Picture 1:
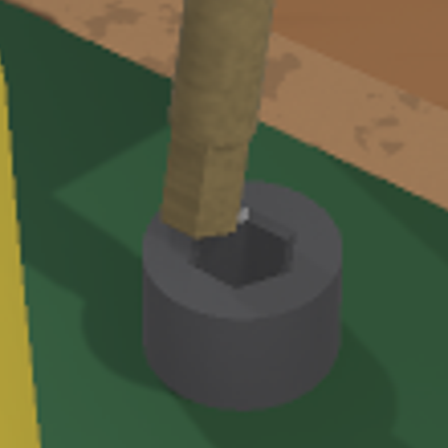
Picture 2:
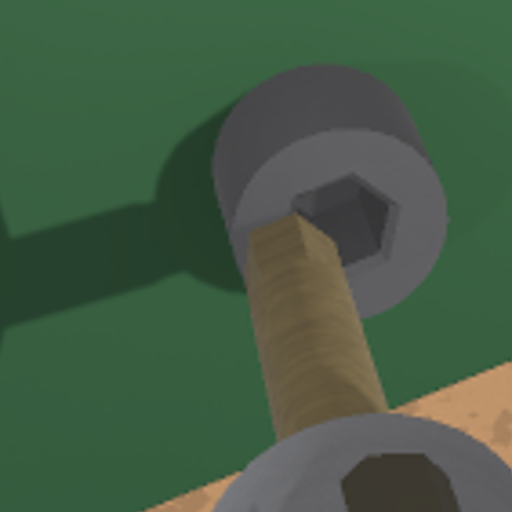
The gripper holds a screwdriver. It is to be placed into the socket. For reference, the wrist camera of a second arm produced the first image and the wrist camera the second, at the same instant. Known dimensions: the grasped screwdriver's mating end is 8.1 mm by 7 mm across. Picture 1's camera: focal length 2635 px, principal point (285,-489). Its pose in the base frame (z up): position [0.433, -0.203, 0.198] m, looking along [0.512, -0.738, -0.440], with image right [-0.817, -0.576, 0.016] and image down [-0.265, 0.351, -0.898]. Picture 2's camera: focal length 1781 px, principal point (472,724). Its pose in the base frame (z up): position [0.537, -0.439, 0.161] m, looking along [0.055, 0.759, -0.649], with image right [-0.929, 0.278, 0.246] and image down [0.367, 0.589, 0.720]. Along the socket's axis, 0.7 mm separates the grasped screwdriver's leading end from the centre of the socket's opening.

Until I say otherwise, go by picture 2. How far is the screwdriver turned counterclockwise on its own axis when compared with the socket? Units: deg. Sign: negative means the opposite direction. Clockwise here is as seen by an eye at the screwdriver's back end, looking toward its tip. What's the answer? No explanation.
0
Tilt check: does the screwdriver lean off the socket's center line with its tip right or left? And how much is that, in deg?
right, 1°
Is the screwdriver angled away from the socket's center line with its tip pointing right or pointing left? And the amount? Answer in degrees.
right, 1°
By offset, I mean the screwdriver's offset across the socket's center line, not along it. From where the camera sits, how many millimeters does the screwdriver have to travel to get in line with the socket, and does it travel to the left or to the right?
4.9 mm, to the right
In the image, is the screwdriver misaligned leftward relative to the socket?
Yes
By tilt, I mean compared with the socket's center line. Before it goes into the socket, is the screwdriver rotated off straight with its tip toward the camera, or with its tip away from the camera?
It's rotated with its tip away from the camera.
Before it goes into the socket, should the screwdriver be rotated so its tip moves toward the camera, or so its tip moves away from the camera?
It should be rotated so its tip moves toward the camera.
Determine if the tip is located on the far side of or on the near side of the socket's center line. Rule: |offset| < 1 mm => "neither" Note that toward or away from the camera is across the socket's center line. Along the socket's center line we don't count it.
neither
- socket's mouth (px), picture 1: (242,247)
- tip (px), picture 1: (199,218)
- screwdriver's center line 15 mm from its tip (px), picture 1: (219,72)
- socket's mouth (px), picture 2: (341,230)
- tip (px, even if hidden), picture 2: (288,257)
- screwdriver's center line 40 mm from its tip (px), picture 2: (351,495)
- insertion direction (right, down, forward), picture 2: [-0.25, -0.72, 0.65]
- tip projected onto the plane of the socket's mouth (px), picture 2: (286,252)
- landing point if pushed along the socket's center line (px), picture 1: (199,225)
